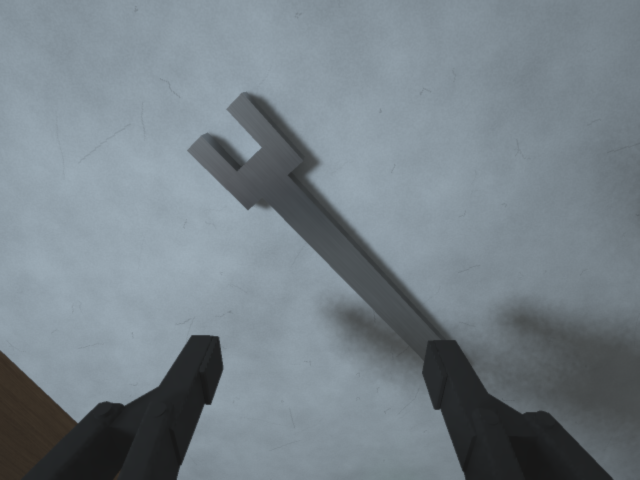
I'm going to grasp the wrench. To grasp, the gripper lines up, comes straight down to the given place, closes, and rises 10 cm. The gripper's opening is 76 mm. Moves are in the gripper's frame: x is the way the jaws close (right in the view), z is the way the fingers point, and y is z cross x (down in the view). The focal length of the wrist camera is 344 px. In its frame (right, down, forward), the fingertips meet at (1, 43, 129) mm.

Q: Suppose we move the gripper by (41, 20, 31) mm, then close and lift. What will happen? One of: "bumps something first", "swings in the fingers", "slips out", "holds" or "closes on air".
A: closes on air
